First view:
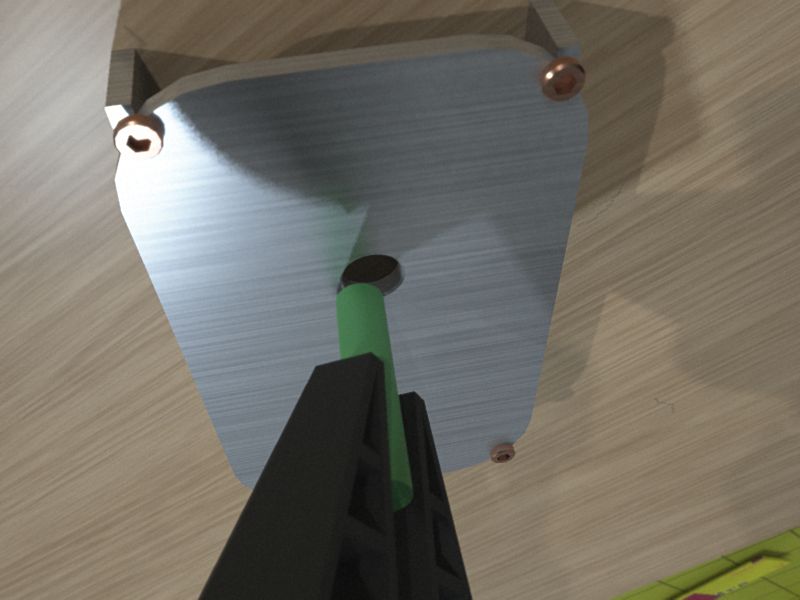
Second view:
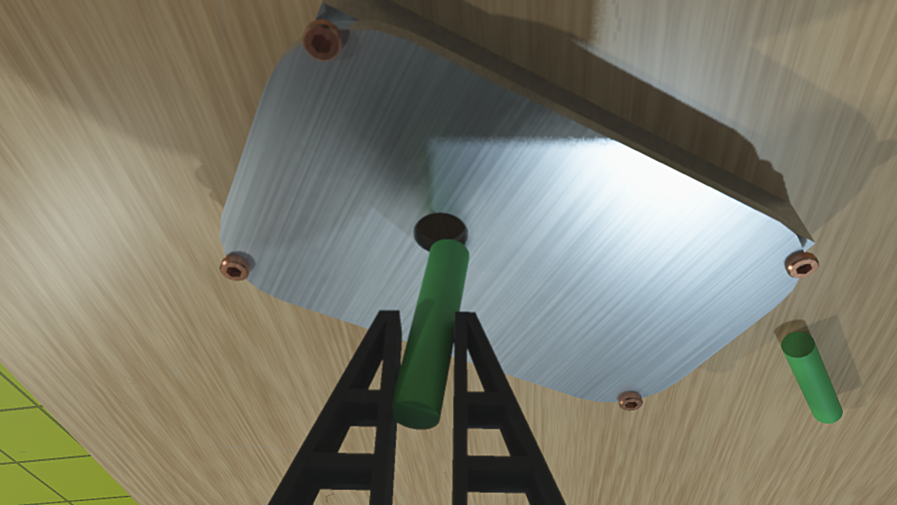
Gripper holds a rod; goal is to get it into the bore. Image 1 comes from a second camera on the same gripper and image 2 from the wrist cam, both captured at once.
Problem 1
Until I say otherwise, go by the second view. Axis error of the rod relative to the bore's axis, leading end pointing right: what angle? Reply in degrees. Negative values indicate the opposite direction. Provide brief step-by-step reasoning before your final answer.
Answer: Leading end at (449, 254)
30 mm back along its center line: (420, 387)
If it were straight, that would be at (447, 388)
The difference has a component of 26.3 px left
At about 6.57 px/mm, that's 26.3 / 6.57 = 4.0 mm
Its tail end leans asin(4.0 / 30) = 8° that way, so its leading end points right
Answer: 8
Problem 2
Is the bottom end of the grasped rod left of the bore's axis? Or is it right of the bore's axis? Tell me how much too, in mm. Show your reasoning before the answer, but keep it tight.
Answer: Leading end at (449, 254), bore at (440, 233)
Gap along the axis ≈ 1.6 mm
Pushed straight in, it lands at (449, 248)
Its miss has a component of 9.5 px right
Scale that way ≈ 5.34 px/mm
Offset = 9.5 / 5.34 = 1.8 mm
Answer: right, 1.8 mm
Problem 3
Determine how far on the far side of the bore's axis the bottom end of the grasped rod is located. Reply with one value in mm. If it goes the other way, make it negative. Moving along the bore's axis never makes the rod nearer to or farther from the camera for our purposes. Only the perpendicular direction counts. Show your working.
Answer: The second view: leading end at (449, 254), bore at (440, 233)
The first view: leading end at (359, 301), bore at (372, 277)
Let g be the gap along the axis, d the offset away from the second view's camera, and s the offset to the right in the second view
s ≈ 1.8 mm
In the second view it looks 3.8 mm out along the axis: 0.66 g + 0.75 d - 0.01 s = 3.8
In the first view it looks -2.7 mm across the axis (right is positive): -0.94 d + 0.35 s = -2.7
Solving: g = 1.8 mm, d = 3.5 mm
Answer: 3.5
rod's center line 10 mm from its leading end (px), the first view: (365, 348)
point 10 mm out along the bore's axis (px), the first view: (383, 328)
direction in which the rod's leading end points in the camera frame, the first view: [-0.12, -0.68, 0.72]
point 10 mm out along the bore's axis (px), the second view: (439, 271)
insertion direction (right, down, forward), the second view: [0.01, -0.68, 0.73]
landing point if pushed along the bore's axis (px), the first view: (358, 293)
